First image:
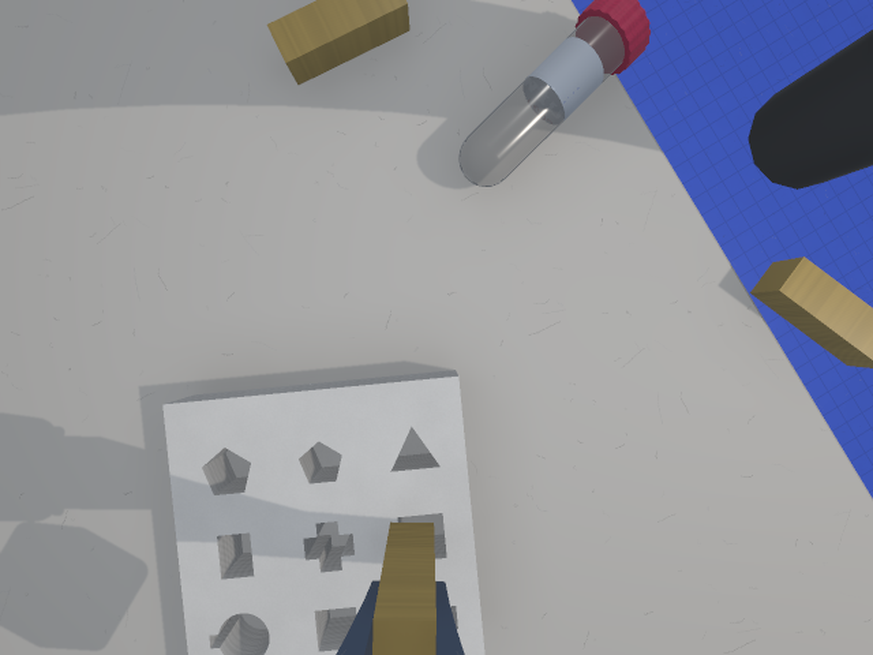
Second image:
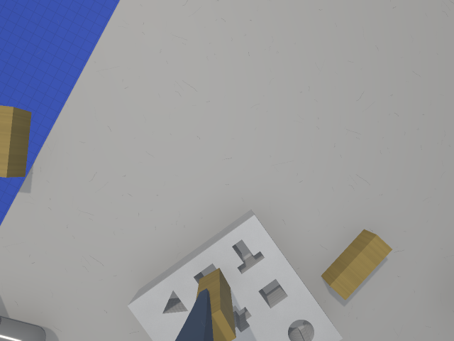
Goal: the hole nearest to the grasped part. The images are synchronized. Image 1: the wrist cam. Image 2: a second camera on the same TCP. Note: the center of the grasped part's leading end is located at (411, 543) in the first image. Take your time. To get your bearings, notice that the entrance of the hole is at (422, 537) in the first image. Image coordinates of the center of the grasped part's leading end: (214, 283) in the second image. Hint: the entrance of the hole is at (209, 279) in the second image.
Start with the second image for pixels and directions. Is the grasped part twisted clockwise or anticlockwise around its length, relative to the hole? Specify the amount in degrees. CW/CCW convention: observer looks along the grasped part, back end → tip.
Clockwise, 7°
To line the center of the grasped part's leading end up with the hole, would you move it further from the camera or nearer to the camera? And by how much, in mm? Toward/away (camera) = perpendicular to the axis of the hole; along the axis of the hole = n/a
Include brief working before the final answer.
The second image: tip at (214, 283), hole at (209, 279)
The first image: tip at (411, 543), hole at (422, 537)
Let g be the gap along the axis, d the offset away from the second image's camera, and s the offset to the right in the second image
s ≈ 4.6 mm
In the second image it looks 2.2 mm out along the axis: 0.43 g + 0.9 d - 0.02 s = 2.2
In the first image it looks 2.6 mm out along the axis: 0.43 g - 0.5 d + 0.75 s = 2.6
Solving: g = 0.6 mm, d = 2.2 mm
So: Nearer, 2.2 mm
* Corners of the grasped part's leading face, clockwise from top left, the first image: (390, 522), (434, 522), (433, 565), (389, 564)
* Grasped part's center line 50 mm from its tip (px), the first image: (406, 625)
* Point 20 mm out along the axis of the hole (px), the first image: (421, 562)
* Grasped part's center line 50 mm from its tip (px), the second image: (214, 320)
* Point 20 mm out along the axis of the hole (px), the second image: (208, 292)
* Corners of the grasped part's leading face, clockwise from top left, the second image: (199, 279), (219, 267), (230, 287), (210, 299)
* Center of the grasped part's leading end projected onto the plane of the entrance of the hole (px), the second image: (215, 282)
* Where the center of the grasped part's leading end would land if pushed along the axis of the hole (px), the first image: (411, 543)
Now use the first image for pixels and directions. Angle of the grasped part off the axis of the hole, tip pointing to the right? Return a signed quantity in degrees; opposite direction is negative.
-1
